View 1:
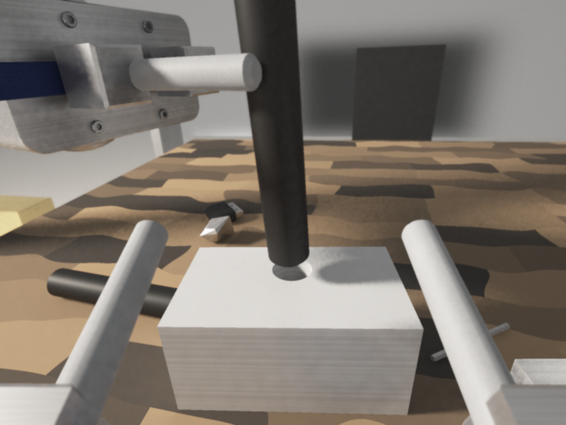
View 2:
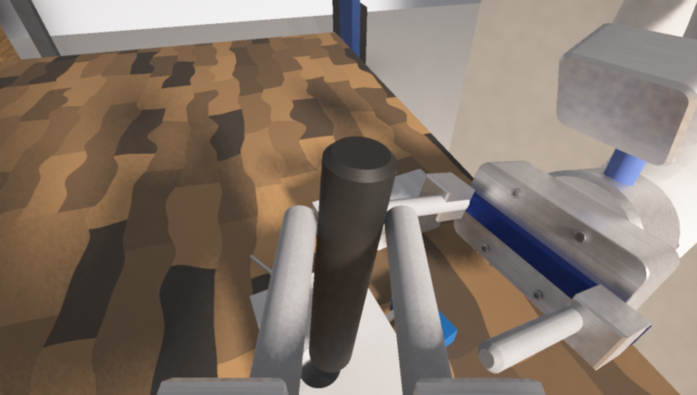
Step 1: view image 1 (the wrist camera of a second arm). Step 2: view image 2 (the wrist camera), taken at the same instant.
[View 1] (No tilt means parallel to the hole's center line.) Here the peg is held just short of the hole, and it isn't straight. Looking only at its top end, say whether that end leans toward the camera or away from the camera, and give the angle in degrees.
Toward the camera, 6°
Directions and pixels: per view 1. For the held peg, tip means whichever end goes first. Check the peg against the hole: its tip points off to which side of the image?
Right
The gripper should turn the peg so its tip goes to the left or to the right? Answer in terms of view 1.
So the tip goes to the left.
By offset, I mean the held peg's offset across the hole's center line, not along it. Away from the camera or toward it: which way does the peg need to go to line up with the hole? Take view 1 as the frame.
away
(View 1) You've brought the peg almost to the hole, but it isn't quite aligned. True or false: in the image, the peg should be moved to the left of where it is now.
False
